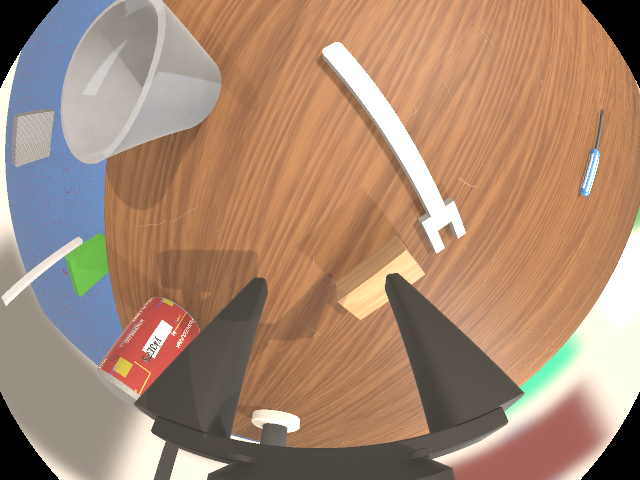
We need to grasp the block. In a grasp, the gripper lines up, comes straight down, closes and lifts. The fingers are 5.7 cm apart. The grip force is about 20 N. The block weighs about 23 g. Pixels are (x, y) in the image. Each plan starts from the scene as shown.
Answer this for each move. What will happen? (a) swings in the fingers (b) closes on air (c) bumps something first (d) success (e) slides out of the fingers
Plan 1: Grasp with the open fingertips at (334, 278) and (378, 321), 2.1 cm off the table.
d
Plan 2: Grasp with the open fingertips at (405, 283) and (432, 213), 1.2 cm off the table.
e
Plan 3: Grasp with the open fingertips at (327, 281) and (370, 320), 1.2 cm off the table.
d
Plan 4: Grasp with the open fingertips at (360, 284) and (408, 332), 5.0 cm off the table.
b
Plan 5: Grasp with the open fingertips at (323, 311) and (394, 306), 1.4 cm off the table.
e
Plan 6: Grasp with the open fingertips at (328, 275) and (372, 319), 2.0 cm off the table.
d
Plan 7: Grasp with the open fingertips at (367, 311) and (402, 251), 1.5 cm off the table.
c
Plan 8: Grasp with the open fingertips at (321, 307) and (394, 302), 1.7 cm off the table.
e
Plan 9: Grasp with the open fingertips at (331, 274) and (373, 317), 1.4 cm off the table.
d
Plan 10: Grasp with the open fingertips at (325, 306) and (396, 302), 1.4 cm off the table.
e
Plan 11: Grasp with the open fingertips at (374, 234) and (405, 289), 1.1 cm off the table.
d
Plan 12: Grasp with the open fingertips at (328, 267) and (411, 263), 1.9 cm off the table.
c
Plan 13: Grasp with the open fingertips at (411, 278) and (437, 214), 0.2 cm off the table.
c
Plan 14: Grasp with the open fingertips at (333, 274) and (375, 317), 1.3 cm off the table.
d
